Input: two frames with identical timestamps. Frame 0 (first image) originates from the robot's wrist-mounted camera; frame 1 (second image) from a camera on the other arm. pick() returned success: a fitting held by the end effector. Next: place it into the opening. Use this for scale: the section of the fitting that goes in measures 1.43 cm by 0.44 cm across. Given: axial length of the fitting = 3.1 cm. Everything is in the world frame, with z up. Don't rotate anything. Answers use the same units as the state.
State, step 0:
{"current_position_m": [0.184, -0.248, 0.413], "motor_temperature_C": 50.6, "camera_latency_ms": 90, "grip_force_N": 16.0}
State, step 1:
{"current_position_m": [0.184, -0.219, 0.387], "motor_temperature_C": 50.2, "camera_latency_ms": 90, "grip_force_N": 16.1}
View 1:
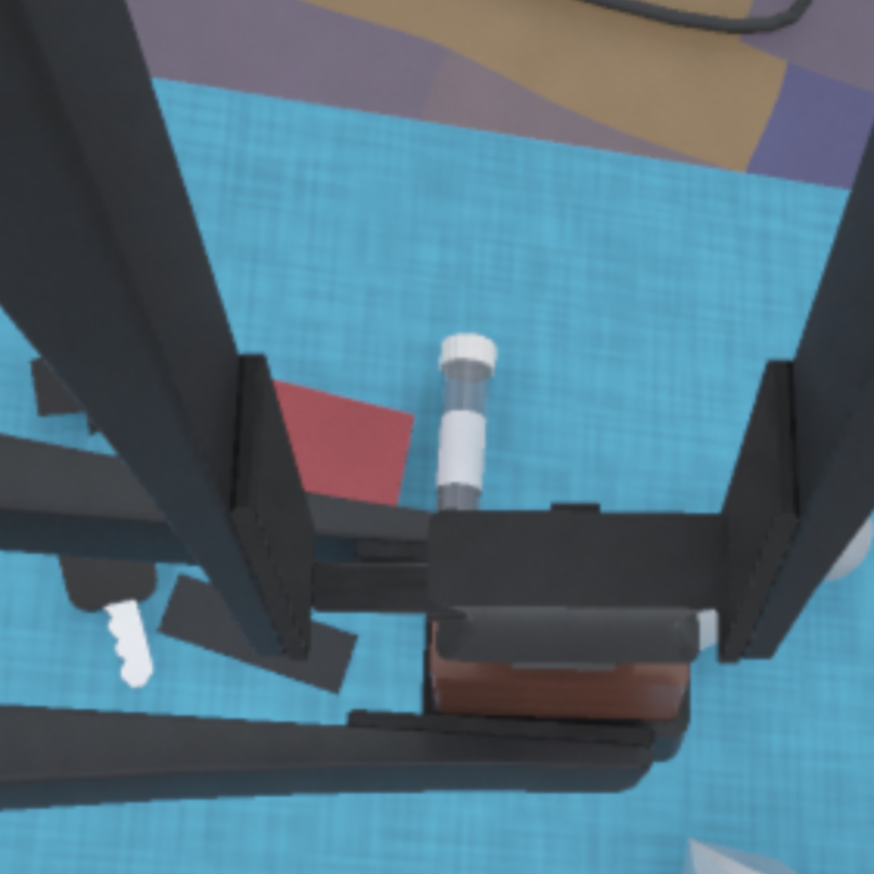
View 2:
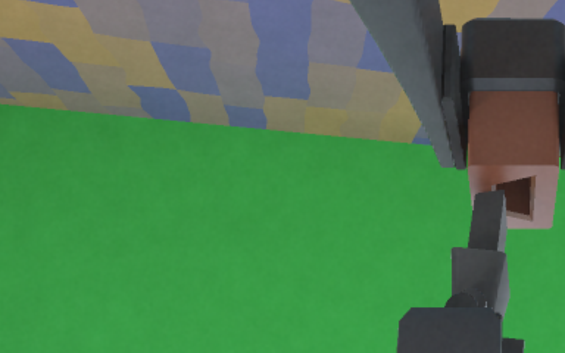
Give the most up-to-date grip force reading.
16.1 N
